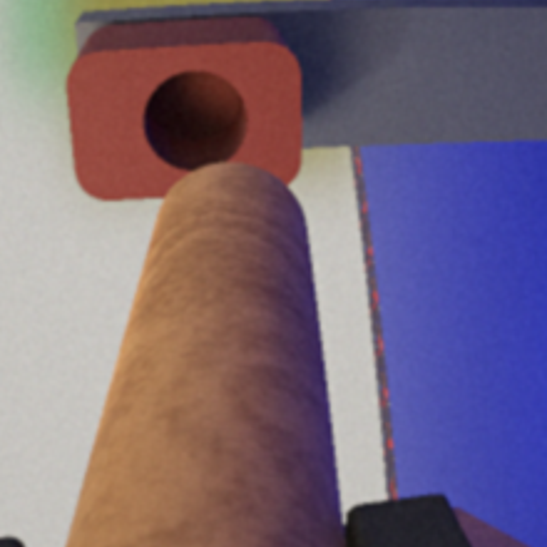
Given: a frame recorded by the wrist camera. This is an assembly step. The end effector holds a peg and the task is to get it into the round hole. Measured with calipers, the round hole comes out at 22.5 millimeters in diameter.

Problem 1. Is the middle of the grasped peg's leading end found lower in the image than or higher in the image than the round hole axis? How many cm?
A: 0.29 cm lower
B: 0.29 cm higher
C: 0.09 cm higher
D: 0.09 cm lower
B

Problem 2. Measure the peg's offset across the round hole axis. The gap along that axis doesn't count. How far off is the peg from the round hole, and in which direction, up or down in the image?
2.9 mm up

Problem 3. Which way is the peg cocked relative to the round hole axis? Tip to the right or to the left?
Right

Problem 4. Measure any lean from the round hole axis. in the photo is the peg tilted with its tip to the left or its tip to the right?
right
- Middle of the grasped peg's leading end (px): [231, 236]
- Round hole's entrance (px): [195, 121]
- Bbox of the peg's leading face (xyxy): [154, 163, 307, 305]
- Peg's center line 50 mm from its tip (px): [216, 435]
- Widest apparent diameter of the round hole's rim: 105 px
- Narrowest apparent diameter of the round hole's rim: 101 px
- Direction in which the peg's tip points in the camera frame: [0.08, -0.40, 0.91]

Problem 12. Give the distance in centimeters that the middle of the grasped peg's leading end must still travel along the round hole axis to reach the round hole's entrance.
Can't tell exactly when looking along the axis: roughly 5.60 to 7.70 cm. A side view would help.
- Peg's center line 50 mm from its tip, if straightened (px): [258, 436]
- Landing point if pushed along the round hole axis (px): [213, 108]
